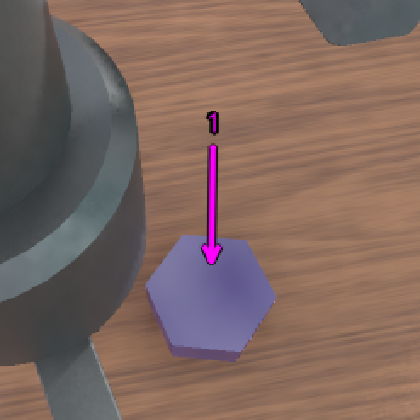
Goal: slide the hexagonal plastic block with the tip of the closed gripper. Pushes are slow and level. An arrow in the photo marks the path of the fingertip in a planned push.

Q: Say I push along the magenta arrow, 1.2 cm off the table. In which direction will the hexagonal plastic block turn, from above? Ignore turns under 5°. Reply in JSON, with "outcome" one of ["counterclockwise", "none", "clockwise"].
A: {"outcome": "none"}

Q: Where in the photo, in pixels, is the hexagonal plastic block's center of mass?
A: (209, 298)

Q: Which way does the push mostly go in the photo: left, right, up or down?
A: down

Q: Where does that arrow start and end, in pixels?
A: From (213, 147) to (211, 260)
